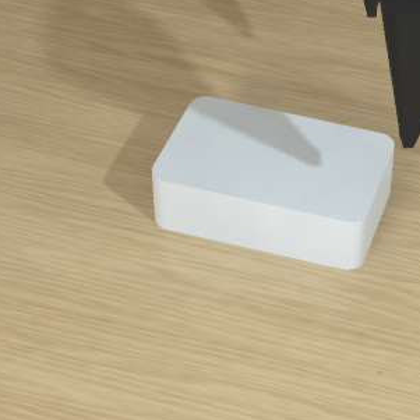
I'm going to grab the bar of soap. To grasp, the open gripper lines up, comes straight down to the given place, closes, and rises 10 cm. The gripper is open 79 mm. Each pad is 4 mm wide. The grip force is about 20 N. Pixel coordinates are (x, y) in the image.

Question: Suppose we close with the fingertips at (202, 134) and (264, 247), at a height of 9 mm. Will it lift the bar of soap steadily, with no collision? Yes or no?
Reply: No
